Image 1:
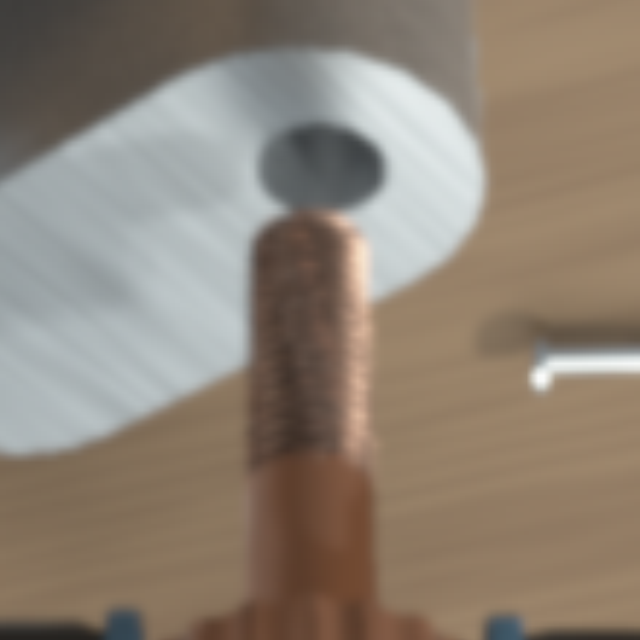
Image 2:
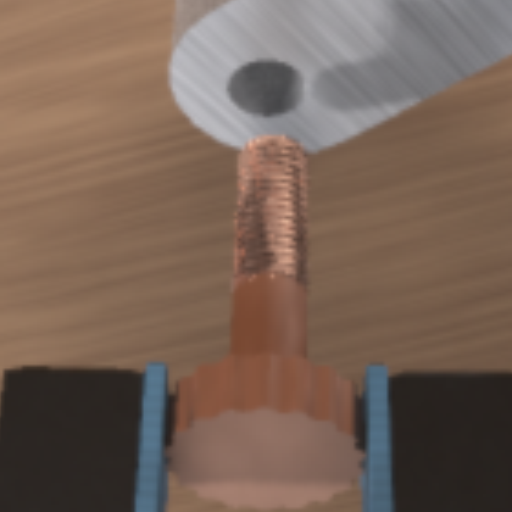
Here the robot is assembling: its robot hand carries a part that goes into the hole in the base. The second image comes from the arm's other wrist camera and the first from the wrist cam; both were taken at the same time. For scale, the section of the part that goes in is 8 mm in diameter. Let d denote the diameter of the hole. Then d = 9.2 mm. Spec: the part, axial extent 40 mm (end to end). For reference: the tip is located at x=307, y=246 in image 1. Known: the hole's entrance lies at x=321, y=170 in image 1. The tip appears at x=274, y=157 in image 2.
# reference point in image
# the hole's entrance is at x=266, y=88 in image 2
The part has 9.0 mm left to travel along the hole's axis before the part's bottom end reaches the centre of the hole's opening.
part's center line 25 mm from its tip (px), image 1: x=310, y=562
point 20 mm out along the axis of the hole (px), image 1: x=319, y=395
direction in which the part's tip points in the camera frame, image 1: [0.01, -0.72, 0.69]
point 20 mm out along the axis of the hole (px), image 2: x=265, y=221
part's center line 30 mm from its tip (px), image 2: x=267, y=378
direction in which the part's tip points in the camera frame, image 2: [0.05, -0.71, 0.71]
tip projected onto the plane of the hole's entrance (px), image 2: x=274, y=100
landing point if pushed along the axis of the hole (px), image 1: x=308, y=150
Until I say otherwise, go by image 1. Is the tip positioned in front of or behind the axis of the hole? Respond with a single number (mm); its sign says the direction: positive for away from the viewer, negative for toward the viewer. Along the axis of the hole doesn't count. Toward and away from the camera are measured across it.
-1.9
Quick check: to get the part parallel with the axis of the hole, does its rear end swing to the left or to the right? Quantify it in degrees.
left, 1°
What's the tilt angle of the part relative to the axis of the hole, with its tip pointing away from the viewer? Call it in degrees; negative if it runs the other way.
-1
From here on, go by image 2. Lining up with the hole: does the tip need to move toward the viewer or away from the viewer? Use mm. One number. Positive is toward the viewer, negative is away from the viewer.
+1.9
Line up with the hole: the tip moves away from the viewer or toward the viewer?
toward
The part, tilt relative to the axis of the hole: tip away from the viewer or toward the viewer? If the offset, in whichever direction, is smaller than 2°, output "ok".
ok
